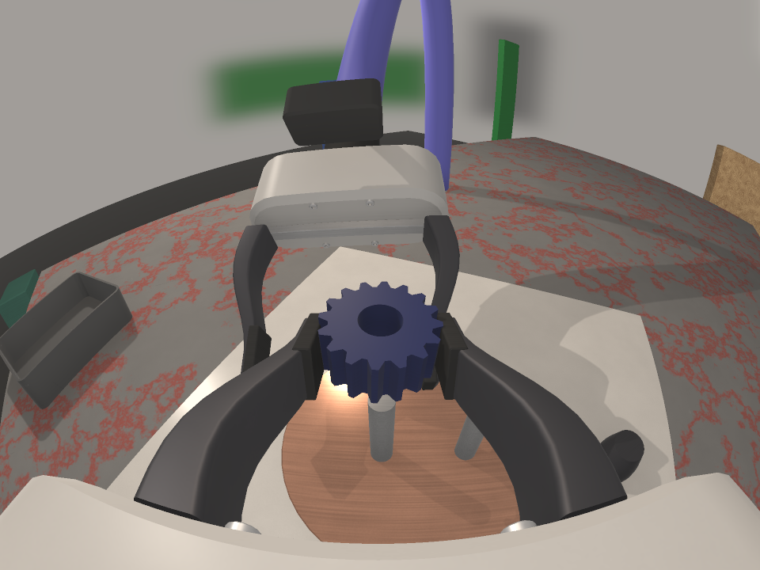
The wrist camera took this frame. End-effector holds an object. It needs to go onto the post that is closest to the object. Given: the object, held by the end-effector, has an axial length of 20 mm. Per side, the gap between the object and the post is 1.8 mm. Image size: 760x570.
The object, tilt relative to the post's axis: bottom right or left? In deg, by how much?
2 deg left

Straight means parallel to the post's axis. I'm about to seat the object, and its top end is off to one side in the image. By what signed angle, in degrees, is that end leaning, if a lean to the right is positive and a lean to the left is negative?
2°

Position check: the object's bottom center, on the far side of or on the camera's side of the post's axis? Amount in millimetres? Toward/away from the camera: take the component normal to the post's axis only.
1.5 mm to the far side

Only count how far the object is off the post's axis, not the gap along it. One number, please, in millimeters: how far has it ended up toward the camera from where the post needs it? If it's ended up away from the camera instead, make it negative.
-1.5 mm

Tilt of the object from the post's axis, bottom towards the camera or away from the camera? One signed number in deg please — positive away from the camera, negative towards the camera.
+3

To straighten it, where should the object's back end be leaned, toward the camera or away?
It should be leaned away from the camera.

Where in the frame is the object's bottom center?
(379, 355)

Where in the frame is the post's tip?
(381, 400)

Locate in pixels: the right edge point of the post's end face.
(395, 400)

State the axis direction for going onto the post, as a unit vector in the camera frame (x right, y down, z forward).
[0.00, 0.82, 0.58]

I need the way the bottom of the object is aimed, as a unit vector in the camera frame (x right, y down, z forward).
[-0.03, 0.79, 0.62]

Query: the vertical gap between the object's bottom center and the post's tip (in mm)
28.9

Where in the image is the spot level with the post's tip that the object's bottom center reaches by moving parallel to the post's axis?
(379, 397)

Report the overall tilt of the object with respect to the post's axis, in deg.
4
